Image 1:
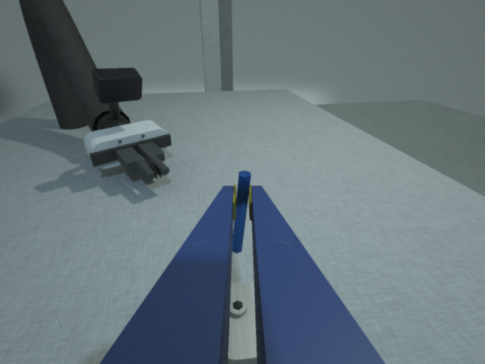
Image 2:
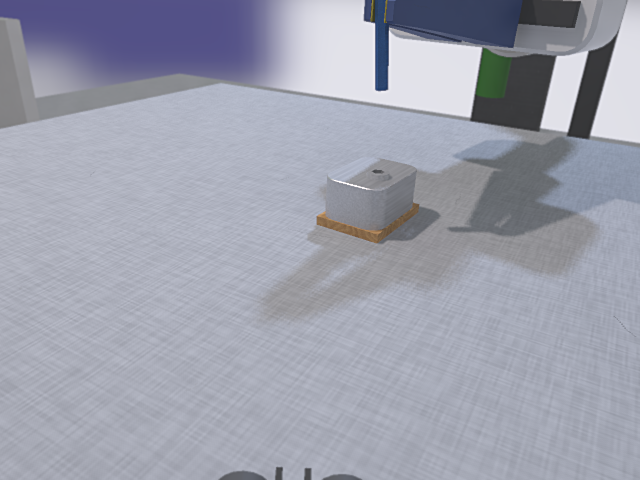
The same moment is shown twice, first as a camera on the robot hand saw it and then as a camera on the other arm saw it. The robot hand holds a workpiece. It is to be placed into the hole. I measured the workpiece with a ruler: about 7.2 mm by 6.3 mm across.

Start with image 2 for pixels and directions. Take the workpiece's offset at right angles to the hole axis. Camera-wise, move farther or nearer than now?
Farther
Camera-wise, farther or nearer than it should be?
Nearer
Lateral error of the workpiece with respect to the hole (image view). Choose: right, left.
Left
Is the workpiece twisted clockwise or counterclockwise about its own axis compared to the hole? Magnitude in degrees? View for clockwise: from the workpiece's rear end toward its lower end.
Clockwise, 6°
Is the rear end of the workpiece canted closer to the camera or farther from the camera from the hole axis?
Farther
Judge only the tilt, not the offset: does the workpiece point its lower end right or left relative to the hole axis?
Right
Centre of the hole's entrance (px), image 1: (237, 305)
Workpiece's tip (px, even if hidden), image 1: (236, 249)
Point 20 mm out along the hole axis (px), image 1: (237, 285)
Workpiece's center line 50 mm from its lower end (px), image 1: (244, 178)
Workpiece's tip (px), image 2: (381, 90)
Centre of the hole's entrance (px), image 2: (378, 171)
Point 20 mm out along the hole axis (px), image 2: (381, 137)
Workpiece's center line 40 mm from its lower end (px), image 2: (382, 7)
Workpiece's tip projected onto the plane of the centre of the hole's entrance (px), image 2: (374, 173)
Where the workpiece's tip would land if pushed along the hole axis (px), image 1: (237, 299)
